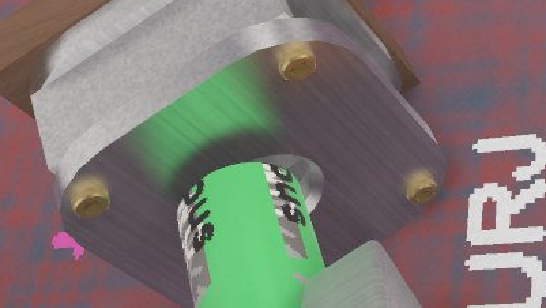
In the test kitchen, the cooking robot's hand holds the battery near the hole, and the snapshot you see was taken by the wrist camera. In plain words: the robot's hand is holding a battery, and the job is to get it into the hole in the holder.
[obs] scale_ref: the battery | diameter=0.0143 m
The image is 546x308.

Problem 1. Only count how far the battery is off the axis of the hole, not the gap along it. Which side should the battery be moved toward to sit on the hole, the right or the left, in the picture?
right
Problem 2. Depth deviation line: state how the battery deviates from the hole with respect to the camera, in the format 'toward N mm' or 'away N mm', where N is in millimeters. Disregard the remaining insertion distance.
toward 5.0 mm
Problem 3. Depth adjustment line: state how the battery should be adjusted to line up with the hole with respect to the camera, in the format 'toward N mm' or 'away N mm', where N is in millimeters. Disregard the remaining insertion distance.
away 5.0 mm
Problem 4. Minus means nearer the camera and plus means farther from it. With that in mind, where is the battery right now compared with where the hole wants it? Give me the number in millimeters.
-5.0 mm
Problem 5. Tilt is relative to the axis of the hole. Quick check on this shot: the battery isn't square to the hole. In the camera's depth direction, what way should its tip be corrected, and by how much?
Toward the camera, 6°
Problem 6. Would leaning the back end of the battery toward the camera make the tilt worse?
Yes
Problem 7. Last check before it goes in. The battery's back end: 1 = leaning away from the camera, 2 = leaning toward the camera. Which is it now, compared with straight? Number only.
2
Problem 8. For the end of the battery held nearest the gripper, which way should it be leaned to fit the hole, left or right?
right
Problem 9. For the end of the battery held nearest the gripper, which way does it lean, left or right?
left
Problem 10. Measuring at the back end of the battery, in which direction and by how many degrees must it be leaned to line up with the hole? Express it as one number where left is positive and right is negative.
-5°
